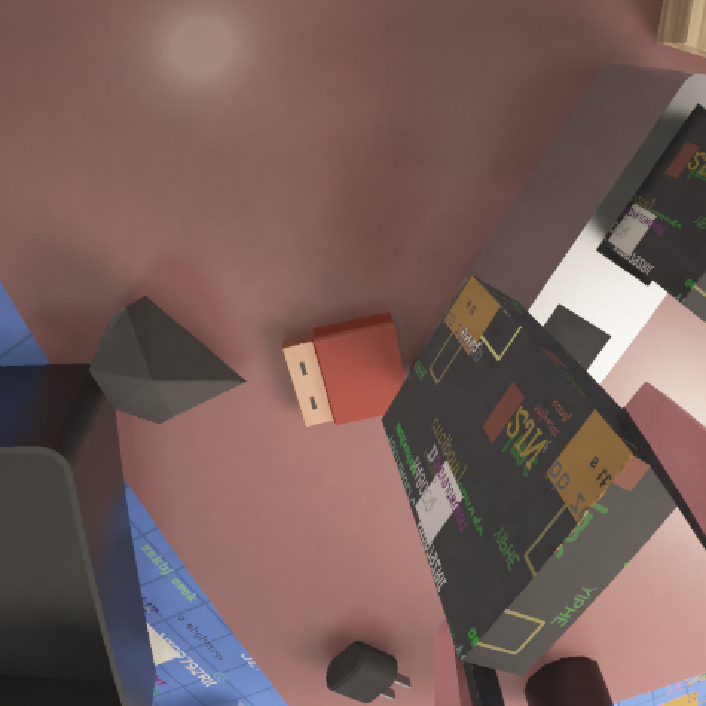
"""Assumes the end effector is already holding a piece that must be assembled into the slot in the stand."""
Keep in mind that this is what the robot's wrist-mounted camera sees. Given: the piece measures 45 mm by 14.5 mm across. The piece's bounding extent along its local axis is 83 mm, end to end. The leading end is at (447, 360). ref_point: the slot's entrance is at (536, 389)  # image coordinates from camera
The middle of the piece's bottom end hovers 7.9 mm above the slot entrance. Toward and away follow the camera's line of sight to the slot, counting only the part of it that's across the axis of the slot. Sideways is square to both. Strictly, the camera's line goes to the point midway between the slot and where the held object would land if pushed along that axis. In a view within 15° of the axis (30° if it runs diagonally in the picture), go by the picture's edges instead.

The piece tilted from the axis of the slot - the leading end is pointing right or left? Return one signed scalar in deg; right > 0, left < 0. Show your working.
Leading end at (447, 360)
50 mm back along its center line: (509, 464)
If it were straight, that would be at (495, 471)
The difference has a component of 16.0 px right
At about 5.07 px/mm, that's 16.0 / 5.07 = 3.2 mm
Its back end leans asin(3.2 / 50) = 4° that way, so its leading end points left
Final answer: -4
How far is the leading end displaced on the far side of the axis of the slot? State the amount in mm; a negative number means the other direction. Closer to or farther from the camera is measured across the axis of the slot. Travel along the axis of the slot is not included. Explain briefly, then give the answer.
Leading end at (447, 360), slot at (536, 389)
Gap along the axis ≈ 7.9 mm
Pushed straight in, it lands at (442, 347)
Its miss has a component of 81.2 px to the near side
Scale that way ≈ 3.12 px/mm
Offset = 81.2 / 3.12 = 26.0 mm
Final answer: -26.0
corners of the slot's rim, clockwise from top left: (559, 303), (612, 336), (514, 466), (461, 443)
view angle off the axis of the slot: 34°
